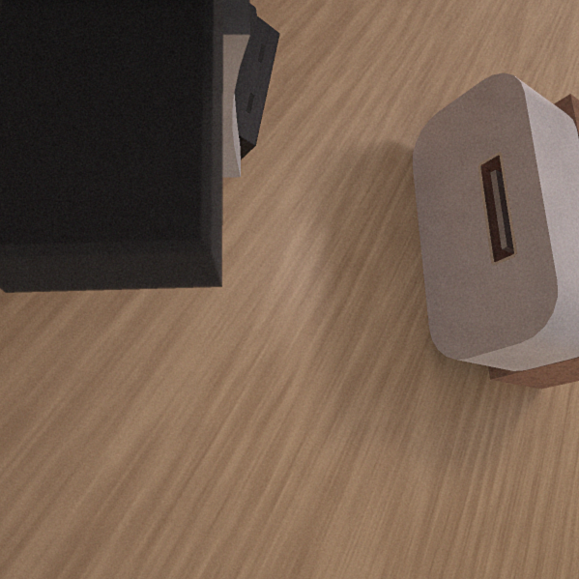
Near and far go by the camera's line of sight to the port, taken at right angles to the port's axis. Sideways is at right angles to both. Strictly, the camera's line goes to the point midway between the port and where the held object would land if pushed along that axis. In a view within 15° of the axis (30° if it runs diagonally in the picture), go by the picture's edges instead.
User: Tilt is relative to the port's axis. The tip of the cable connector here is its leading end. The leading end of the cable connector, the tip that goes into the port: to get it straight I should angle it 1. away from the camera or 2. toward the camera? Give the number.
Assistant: 1

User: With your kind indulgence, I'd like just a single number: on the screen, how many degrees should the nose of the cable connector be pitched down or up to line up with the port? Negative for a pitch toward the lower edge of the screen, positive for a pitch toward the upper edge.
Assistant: +9°

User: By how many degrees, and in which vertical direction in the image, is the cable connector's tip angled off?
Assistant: 9° down

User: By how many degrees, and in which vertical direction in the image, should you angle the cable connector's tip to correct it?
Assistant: 9° up
